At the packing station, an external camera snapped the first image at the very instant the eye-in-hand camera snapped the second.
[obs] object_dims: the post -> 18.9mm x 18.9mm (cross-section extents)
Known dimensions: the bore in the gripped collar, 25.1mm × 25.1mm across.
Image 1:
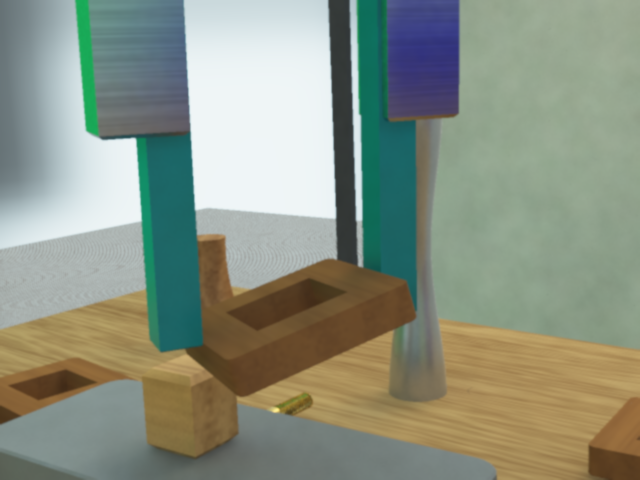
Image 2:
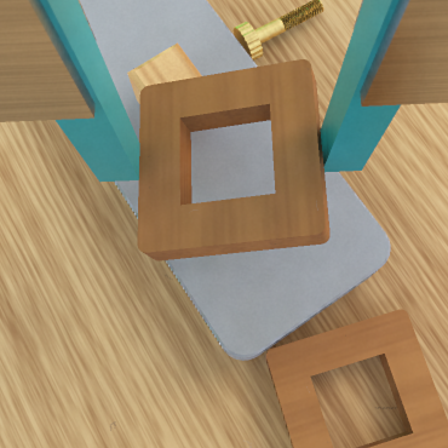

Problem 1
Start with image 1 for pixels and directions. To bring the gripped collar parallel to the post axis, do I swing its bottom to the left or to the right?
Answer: Left
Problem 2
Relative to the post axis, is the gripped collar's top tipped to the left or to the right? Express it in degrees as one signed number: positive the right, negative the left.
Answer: -15
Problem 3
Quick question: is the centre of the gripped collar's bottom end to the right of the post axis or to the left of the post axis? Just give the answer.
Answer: Right
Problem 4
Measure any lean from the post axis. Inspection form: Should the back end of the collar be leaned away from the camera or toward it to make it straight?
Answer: The back end should be leaned 2° away from the camera.
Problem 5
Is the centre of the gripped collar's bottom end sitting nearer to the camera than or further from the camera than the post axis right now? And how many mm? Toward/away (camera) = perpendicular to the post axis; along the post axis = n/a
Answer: Nearer, 28.1 mm
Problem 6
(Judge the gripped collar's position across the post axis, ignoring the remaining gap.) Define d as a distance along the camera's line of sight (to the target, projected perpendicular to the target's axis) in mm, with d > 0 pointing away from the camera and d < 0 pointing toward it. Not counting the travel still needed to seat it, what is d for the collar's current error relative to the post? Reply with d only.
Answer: -28.1
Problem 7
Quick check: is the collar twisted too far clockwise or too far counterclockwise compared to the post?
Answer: clockwise
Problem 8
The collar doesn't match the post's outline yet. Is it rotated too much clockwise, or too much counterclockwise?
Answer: It's rotated too much clockwise.
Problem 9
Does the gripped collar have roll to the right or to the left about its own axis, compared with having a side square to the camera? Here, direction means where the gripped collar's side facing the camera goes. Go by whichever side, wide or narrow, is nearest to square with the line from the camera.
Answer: Right
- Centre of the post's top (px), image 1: (188, 364)
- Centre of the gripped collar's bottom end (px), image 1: (295, 336)
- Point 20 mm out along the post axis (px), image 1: (183, 297)
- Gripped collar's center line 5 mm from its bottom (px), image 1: (290, 318)
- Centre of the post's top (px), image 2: (167, 76)
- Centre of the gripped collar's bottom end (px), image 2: (234, 167)
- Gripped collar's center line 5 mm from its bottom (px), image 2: (230, 160)
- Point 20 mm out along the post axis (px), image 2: (160, 44)
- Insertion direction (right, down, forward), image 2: [0.01, 0.31, 0.95]
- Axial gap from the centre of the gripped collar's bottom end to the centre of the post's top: 14.7 mm
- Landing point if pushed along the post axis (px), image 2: (235, 183)
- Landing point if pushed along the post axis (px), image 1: (298, 390)
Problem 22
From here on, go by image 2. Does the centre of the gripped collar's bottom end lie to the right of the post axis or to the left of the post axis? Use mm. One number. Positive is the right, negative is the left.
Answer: 15.5
